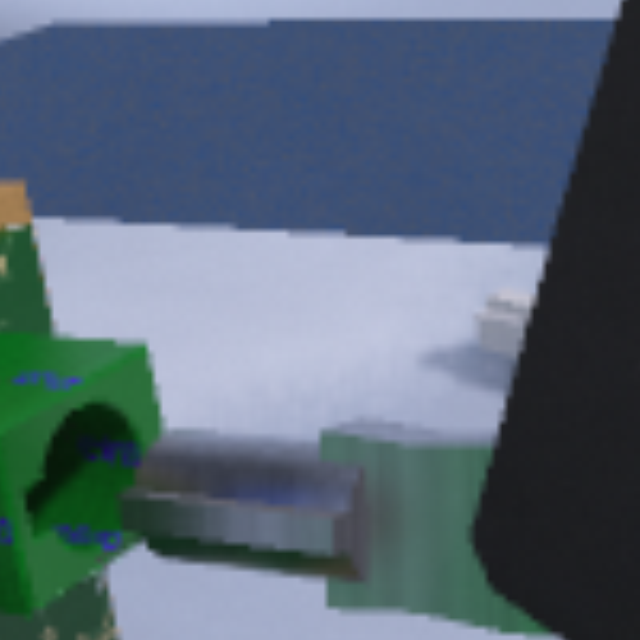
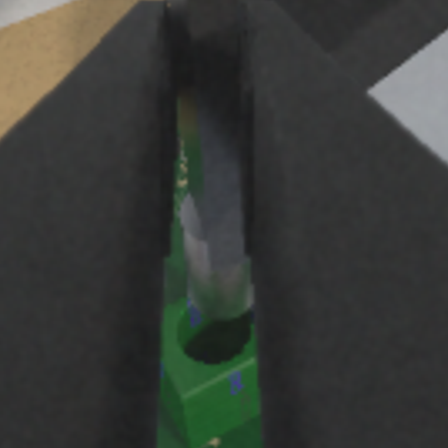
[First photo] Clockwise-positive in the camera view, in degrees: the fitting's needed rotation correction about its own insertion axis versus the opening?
-12°

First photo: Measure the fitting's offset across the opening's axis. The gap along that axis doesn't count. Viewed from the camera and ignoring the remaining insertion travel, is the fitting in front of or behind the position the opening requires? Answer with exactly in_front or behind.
in_front

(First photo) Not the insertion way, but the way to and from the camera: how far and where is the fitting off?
1.5 mm too close to the camera

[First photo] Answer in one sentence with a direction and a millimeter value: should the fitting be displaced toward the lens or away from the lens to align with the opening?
It should be displaced 1.5 mm away from the lens.
